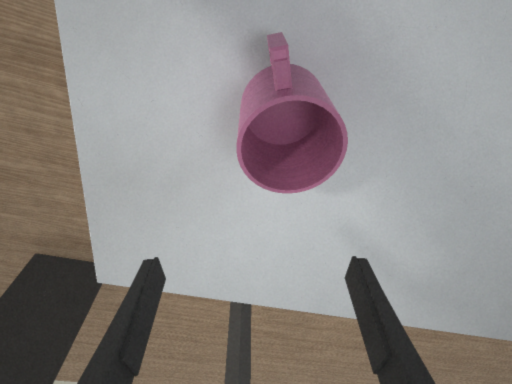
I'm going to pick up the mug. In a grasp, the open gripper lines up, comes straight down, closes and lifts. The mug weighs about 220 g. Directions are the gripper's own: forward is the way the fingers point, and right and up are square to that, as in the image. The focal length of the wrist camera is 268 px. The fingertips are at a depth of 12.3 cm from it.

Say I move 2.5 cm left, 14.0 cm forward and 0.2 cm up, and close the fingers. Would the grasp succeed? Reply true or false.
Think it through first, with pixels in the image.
Open fingertips: [176, 128] and [274, 128]
Their height above the table: 4.8 cm
Way in: clear.
The fingers overlap it by 3.6 cm from their tips.
Width at the pads: 0.4 cm
Once gripped, the pads press on it about 5° from head-on.
Weight: about 220 g
Center of mass: [284, 117], 3.9 cm horizontally from the middle of where it's gripped
The pads can hold that.
Answer: true

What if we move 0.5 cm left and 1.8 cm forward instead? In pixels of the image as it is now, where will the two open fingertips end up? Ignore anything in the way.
[161, 237] and [327, 236]

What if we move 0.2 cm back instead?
[161, 271] and [348, 270]

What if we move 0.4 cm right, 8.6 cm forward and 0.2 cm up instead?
[200, 162] and [320, 162]

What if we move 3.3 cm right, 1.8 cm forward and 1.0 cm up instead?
[236, 224] and [409, 223]

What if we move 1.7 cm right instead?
[199, 268] and [384, 267]

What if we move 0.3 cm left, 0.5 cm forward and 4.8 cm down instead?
[178, 309] and [323, 309]

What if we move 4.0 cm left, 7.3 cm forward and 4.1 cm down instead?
[146, 219] and [257, 218]
